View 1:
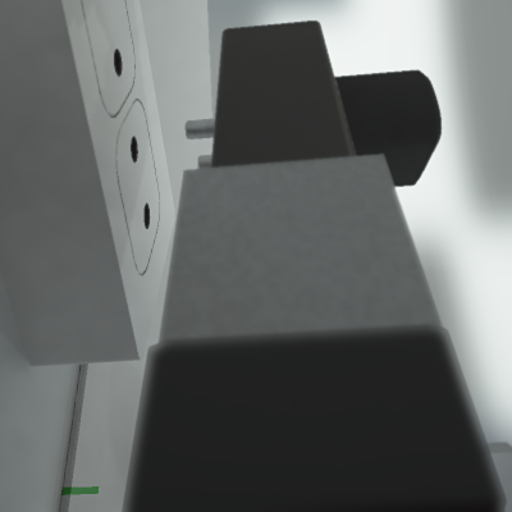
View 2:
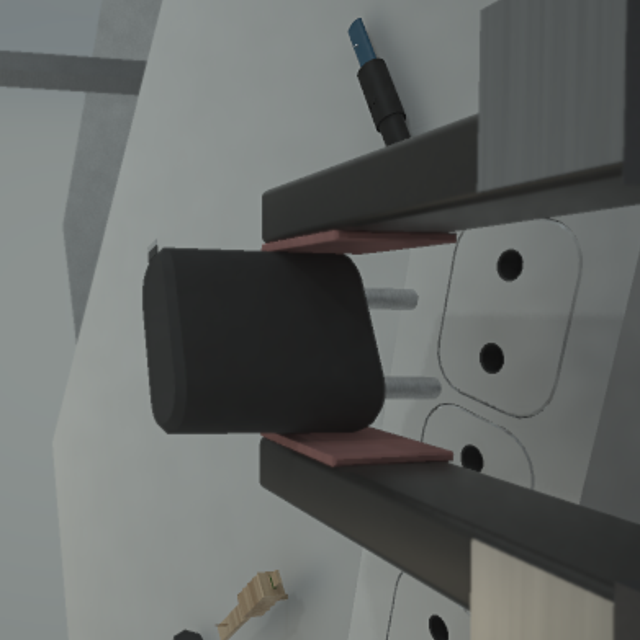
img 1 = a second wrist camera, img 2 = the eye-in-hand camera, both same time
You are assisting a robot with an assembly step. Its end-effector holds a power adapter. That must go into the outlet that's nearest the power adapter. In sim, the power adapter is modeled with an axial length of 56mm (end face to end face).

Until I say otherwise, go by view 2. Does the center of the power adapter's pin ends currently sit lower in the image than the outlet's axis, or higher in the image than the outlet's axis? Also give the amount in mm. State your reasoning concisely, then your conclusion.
Tip at (424, 342), outlet at (500, 312)
Gap along the axis ≈ 13.5 mm
Pushed straight in, it lands at (483, 342)
Its miss has a component of 30.1 px down in the image
Scale that way ≈ 4.94 px/mm
Offset = 30.1 / 4.94 = 6.1 mm
Answer: 6.1 mm lower

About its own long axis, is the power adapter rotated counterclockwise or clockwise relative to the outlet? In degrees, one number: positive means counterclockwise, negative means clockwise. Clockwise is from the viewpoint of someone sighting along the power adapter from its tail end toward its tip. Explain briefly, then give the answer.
Across its tip, its midline runs from (410, 290) to (438, 398)
Matched to the outlet, that would run from (434, 286) to (414, 396)
So it's rolled about 35° counterclockwise
Answer: 35

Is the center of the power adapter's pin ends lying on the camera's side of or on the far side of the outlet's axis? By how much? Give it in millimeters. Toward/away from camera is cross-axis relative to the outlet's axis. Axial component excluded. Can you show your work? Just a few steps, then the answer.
View 2: tip at (424, 342), outlet at (500, 312)
View 1: tip at (192, 148), outlet at (140, 183)
Let g be the gap along the axis, d the offset away from view 2's camera, and s the offset downward in view 2
s ≈ 6.1 mm
In view 2 it looks 12.9 mm out along the axis: 0.74 g + 0.67 d - 0.02 s = 12.9
In view 1 it looks -7.5 mm across the axis (down is positive): -0.72 d - 0.7 s = -7.5
Solving: g = 13.5 mm, d = 4.5 mm
Answer: 4.5 mm to the far side

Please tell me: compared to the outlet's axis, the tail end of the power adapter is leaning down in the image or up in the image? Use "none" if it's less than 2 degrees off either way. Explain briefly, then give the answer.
Tip at (424, 342)
50 mm back along its center line: (186, 339)
If it were straight, that would be at (186, 342)
The difference has a component of 3.0 px up in the image
At about 5.25 px/mm, that's 3.0 / 5.25 = 0.6 mm
Its tail end leans asin(0.6 / 50) = 1° that way, so its tip points down in the image
Answer: none

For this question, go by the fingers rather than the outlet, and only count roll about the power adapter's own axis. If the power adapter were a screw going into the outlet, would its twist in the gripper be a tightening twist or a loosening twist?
It would be a loosening twist of 23 degrees.

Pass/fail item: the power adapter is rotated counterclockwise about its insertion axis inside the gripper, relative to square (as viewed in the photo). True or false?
True

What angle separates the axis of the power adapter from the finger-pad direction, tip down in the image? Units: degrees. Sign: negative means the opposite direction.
1

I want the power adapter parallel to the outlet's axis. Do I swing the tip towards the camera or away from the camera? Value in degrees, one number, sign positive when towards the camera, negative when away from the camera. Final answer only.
-1
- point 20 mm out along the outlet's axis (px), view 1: (221, 177)
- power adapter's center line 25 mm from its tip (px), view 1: (294, 139)
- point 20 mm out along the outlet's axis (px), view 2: (409, 311)
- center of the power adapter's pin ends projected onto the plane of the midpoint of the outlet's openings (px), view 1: (138, 152)
